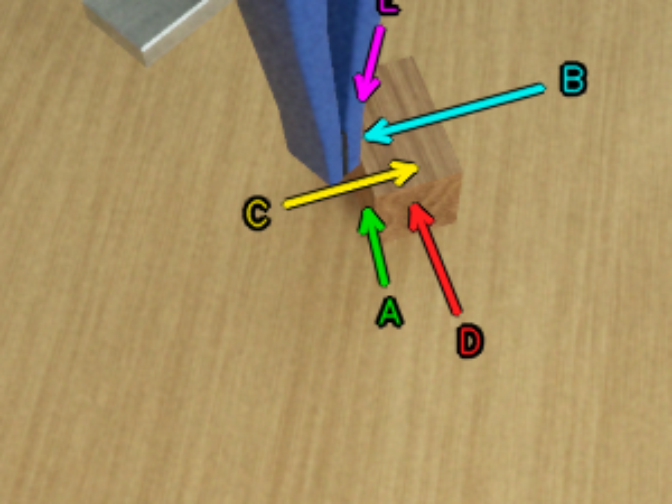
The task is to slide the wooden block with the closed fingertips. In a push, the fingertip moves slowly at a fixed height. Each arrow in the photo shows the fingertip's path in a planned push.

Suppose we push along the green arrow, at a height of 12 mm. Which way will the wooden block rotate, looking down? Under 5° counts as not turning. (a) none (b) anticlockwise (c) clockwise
c
